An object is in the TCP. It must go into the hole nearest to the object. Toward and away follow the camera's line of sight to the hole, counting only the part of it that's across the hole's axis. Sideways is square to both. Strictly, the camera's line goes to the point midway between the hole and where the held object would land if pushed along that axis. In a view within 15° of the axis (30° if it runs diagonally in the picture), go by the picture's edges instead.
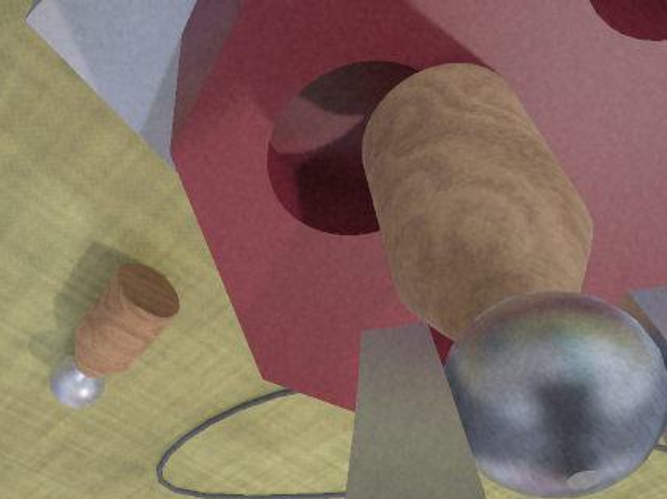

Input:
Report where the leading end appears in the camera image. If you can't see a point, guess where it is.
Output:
(438, 138)
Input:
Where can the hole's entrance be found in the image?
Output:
(361, 156)
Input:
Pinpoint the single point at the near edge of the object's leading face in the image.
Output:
(419, 74)
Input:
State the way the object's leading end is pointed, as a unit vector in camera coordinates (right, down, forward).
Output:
[0.00, -0.73, 0.68]
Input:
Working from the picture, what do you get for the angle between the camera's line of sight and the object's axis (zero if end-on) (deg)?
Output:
32°
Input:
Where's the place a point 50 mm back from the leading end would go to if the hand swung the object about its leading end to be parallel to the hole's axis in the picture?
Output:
(574, 456)
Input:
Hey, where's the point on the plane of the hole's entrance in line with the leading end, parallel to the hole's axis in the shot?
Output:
(437, 137)
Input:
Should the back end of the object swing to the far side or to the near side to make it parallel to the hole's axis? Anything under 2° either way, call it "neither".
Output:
neither
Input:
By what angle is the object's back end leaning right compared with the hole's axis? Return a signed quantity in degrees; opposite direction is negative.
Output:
0
